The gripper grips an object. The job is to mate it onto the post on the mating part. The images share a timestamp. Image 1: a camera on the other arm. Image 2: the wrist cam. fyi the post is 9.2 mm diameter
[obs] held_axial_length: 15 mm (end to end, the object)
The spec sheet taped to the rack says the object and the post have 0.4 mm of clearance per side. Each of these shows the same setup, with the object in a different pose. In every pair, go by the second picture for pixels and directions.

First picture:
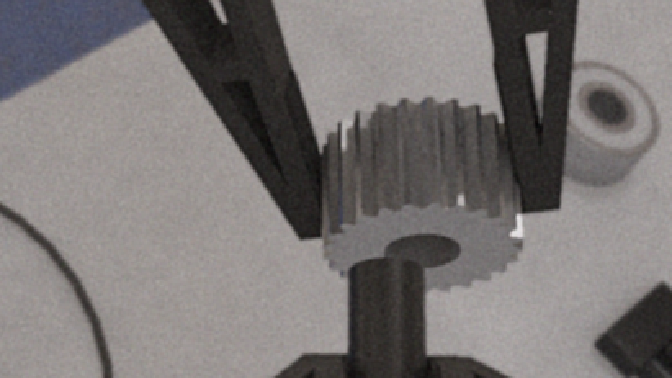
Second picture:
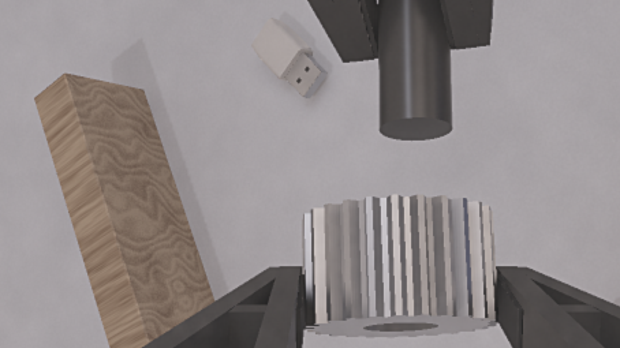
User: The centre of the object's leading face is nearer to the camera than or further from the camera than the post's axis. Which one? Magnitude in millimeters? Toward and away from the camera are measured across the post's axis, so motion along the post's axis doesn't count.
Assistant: 12.3 mm further

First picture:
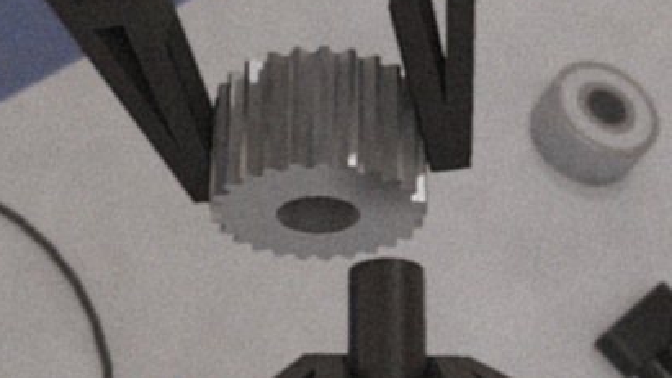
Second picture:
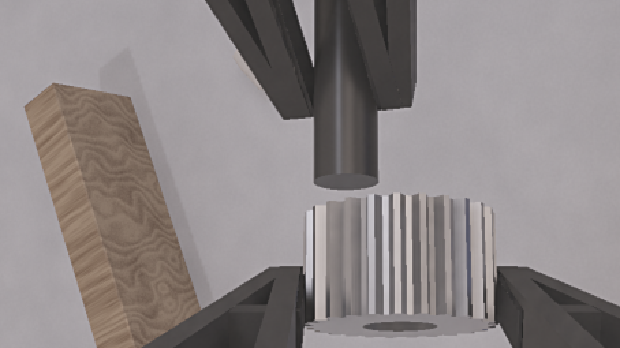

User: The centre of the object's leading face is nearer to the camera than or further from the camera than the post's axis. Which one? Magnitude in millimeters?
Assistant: 4.7 mm nearer

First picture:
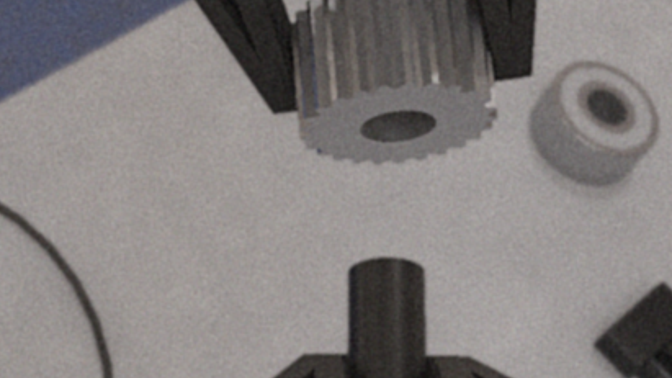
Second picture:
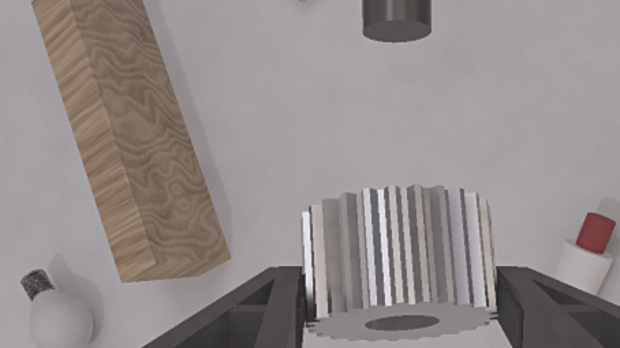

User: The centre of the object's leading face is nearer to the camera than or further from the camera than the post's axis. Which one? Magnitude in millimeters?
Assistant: 6.6 mm further

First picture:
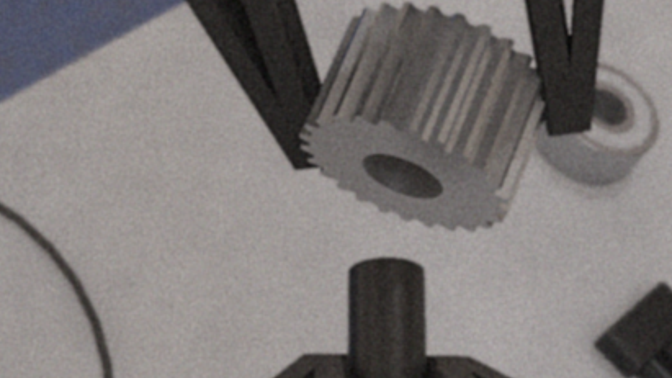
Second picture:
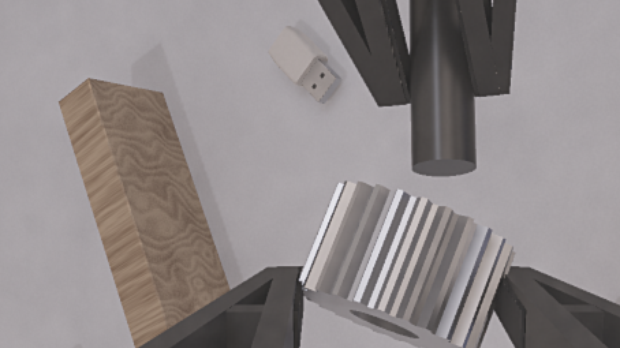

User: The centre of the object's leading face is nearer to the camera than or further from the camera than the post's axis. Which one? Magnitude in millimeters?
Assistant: 6.4 mm nearer

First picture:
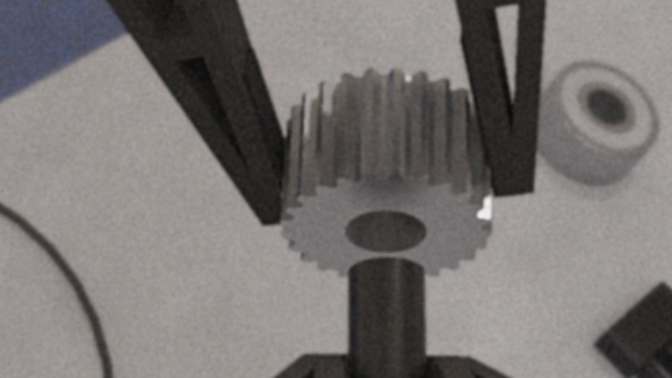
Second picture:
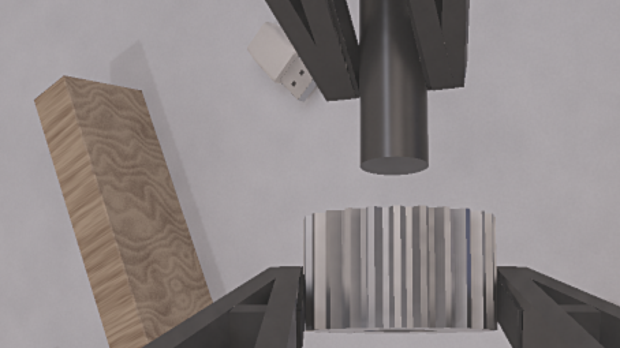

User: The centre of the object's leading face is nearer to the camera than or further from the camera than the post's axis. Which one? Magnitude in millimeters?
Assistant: 2.6 mm further
